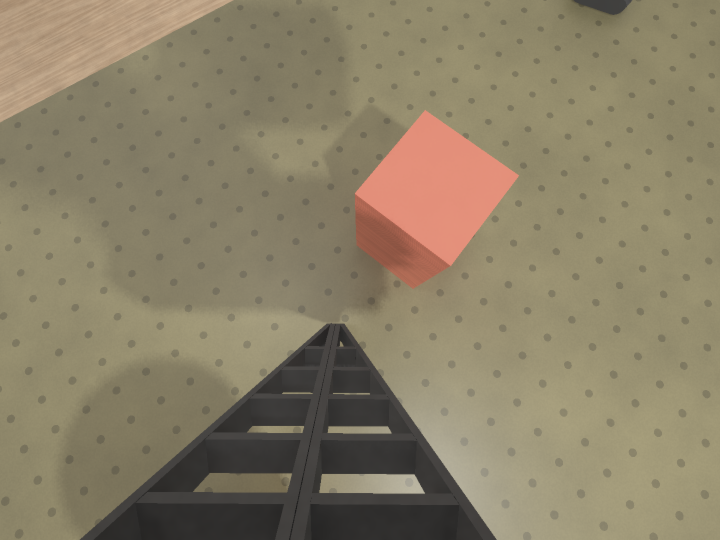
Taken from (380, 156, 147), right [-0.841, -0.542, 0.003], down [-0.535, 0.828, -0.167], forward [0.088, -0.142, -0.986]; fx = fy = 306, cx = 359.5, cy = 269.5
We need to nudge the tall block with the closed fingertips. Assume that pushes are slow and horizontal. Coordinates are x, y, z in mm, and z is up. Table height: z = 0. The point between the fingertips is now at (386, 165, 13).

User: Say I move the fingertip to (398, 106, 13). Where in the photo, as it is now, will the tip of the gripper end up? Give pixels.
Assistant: (385, 207)

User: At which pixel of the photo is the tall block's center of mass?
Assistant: (417, 218)

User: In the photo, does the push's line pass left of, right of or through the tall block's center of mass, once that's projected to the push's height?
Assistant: Left of it

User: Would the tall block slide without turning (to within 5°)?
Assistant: No.
